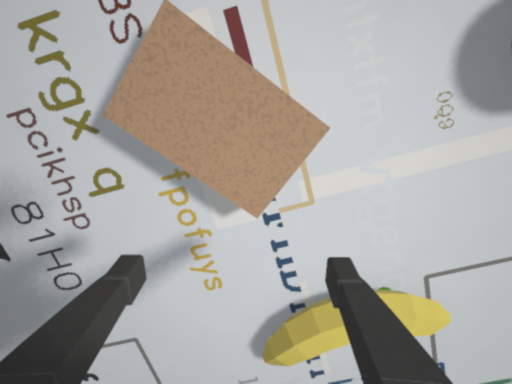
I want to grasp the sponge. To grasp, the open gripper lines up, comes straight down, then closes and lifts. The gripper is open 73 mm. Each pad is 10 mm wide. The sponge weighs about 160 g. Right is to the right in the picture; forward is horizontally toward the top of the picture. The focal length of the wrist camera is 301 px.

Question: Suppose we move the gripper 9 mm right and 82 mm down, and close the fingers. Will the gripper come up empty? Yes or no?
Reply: Yes

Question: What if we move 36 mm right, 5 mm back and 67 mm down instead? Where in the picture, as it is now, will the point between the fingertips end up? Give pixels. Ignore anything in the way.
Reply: (302, 212)

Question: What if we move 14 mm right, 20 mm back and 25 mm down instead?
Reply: (268, 274)
